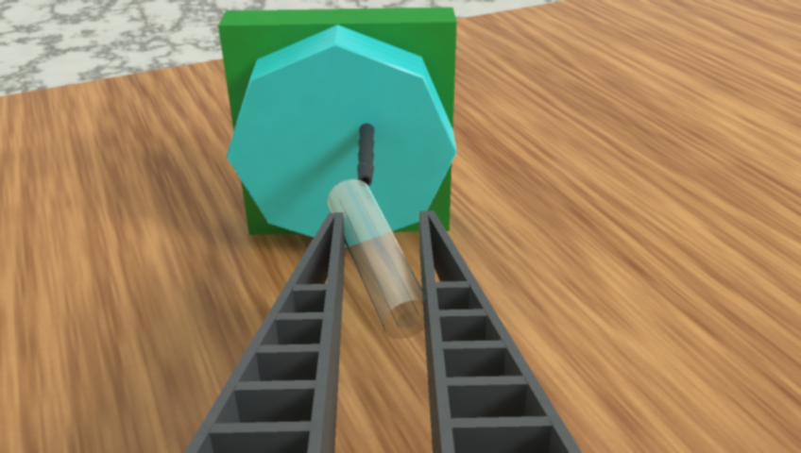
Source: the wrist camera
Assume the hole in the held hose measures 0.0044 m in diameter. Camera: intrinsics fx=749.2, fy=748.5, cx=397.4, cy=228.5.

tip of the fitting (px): (365, 181)
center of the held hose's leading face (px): (348, 196)
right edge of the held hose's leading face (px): (369, 194)
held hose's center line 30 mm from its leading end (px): (392, 287)
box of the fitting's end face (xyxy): [358, 175, 371, 187]
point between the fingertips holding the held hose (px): (381, 230)
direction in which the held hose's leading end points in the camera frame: [-0.32, -0.60, 0.73]
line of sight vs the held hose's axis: 39°
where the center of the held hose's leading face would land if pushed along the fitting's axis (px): (349, 180)
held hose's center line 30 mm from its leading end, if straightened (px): (343, 281)
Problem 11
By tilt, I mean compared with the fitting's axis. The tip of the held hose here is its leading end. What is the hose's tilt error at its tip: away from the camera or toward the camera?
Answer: The tip is off by 4° toward the camera.
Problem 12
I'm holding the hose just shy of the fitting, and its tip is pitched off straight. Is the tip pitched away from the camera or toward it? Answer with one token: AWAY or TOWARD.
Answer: TOWARD
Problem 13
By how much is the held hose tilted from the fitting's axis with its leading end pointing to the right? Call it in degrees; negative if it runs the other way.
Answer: -18
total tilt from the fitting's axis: 19°
